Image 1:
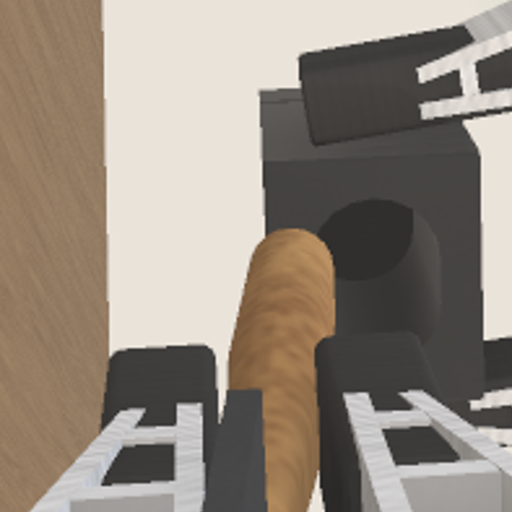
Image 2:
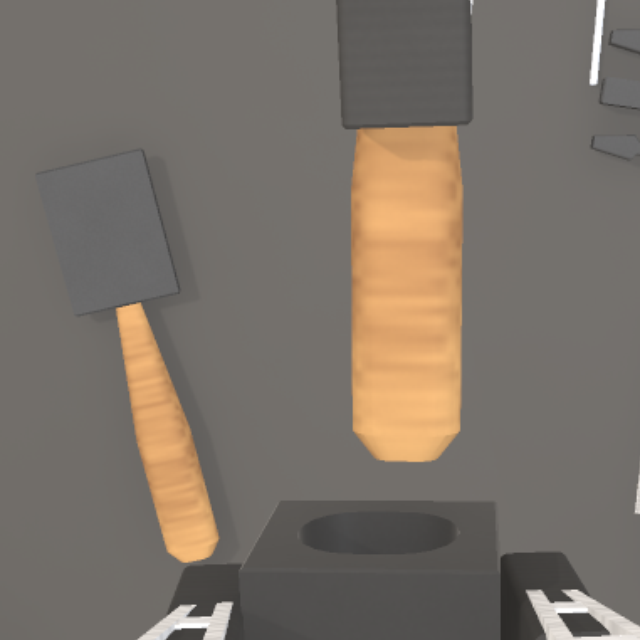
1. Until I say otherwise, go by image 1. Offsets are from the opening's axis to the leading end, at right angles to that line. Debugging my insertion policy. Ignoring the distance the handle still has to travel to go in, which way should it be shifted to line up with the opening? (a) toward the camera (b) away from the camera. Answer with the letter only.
b

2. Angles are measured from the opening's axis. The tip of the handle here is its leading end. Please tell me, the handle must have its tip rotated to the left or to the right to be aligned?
To the left.

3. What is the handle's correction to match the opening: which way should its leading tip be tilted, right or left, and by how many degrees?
Left, 4 degrees

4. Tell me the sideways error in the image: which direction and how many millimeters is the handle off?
Left, 10 mm

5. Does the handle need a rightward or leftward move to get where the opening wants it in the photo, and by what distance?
Rightward, 10 mm
